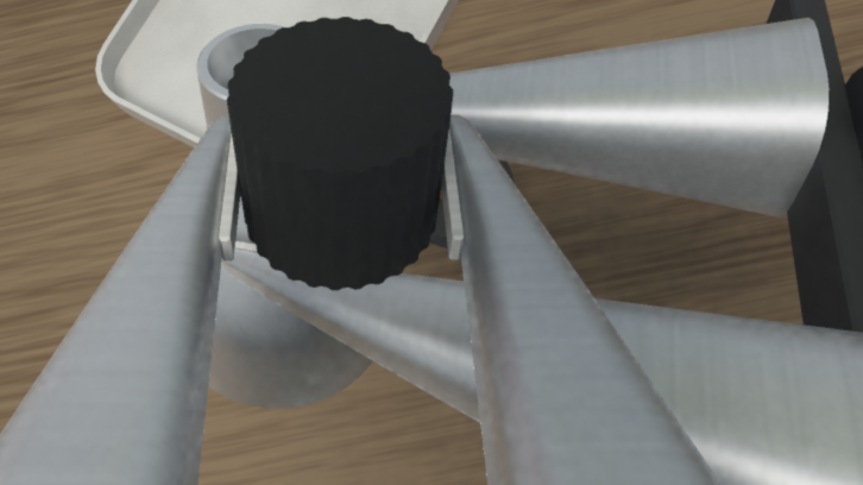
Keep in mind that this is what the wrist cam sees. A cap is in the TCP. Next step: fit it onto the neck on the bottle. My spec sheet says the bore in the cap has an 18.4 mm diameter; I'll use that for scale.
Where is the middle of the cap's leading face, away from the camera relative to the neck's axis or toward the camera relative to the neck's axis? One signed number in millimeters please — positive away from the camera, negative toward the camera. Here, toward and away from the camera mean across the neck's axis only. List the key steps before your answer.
Leading end at x=340, y=208, neck at x=257, y=60
Gap along the axis ≈ 0.2 mm
Pushed straight on, it lands at x=340, y=209
Its miss has a component of 152.7 px toward the camera
Scale that way ≈ 5.49 px/mm
Offset = 152.7 / 5.49 = 27.8 mm
Answer: -27.8
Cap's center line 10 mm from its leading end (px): x=340, y=152
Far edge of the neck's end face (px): x=256, y=22
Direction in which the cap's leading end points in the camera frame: [0.01, 0.68, 0.73]
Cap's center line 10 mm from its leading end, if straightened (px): x=340, y=152
